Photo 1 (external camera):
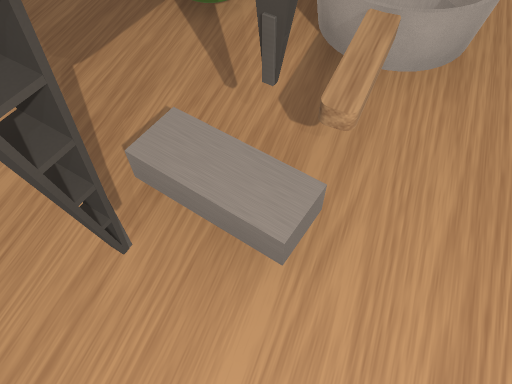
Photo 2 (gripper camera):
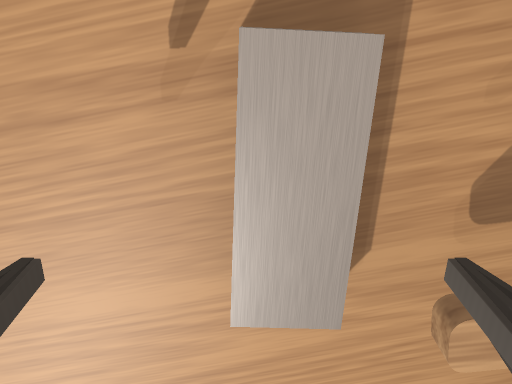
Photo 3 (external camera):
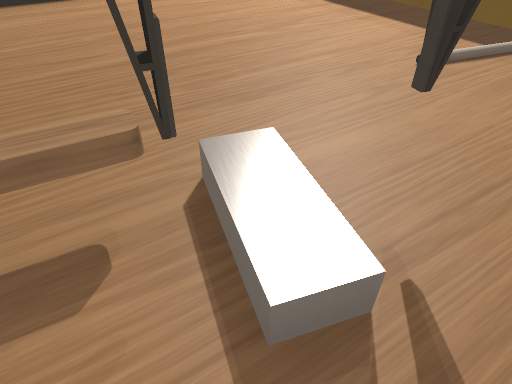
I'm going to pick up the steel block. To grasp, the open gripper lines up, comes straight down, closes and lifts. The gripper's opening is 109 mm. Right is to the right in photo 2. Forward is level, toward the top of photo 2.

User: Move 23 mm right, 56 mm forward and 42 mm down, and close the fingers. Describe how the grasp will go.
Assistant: It swings in the fingers, since they grip too far from its center of mass.

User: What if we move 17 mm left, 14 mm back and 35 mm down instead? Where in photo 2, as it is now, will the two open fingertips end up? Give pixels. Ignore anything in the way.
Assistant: (46, 250) and (351, 250)

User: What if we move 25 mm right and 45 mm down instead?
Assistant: (165, 202) and (458, 203)

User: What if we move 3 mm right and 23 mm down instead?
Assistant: (84, 229) and (422, 230)
